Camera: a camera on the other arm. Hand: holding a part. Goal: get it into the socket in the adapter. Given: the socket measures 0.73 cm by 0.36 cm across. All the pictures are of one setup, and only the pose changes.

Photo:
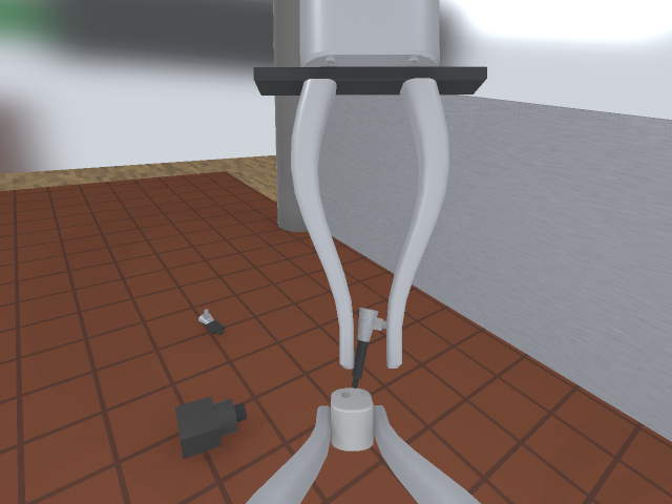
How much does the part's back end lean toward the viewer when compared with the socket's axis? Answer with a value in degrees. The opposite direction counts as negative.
-7
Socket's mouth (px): (345, 395)
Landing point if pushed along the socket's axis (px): (354, 395)
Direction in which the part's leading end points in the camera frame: [-0.20, 0.97, -0.11]

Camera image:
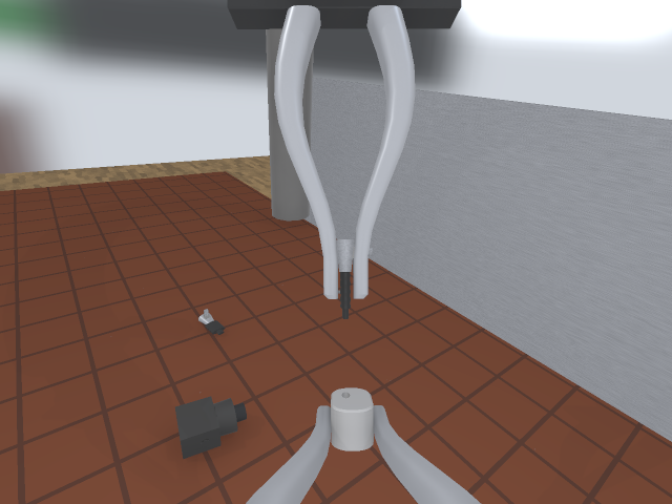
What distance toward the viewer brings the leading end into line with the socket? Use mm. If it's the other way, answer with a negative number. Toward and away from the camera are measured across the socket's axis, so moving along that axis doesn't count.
0.0
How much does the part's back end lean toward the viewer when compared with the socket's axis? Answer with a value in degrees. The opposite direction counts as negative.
0
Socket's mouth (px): (345, 395)
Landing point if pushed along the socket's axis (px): (345, 395)
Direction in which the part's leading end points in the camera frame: [0.01, 1.00, -0.01]

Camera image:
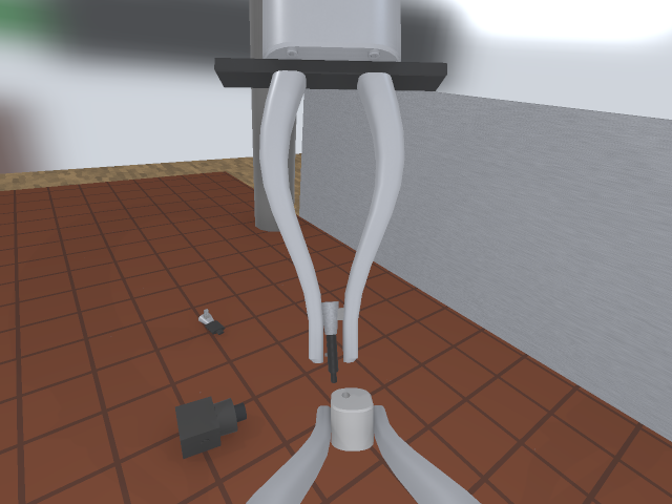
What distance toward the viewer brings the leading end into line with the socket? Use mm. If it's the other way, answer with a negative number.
-1.7
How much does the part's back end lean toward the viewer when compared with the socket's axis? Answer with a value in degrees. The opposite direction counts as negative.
-6
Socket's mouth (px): (345, 395)
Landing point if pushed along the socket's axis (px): (334, 396)
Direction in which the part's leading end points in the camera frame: [0.06, 0.99, -0.12]
